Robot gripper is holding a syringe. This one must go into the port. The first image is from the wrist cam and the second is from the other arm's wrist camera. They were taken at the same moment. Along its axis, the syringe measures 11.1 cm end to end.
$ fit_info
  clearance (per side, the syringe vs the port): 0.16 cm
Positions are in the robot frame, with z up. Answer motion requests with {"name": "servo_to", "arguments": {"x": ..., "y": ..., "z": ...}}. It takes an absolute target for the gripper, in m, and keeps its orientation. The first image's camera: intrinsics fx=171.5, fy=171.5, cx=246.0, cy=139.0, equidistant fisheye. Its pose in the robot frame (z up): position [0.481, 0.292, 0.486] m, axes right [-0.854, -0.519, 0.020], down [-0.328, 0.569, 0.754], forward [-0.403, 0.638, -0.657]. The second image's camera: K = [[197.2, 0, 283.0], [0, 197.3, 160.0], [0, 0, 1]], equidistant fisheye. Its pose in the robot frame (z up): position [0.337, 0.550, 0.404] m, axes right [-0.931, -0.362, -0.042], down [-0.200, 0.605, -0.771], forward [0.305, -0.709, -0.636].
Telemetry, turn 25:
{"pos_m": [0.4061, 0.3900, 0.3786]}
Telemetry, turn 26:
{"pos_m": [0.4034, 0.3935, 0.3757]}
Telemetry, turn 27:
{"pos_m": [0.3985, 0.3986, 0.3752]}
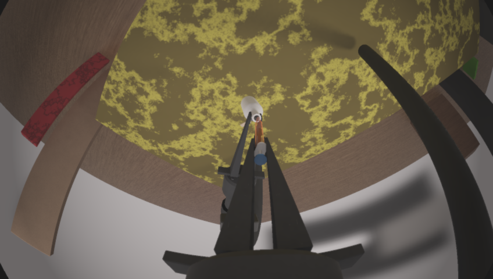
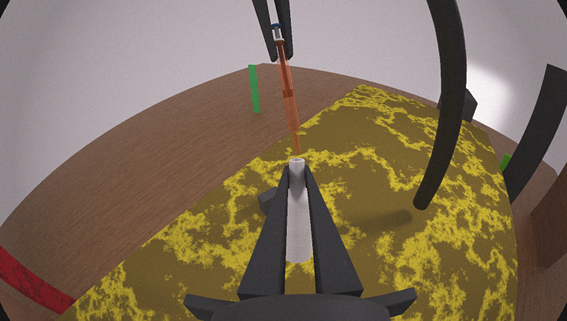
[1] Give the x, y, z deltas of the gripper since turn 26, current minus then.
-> [-0.0049, 0.0051, -0.0005]
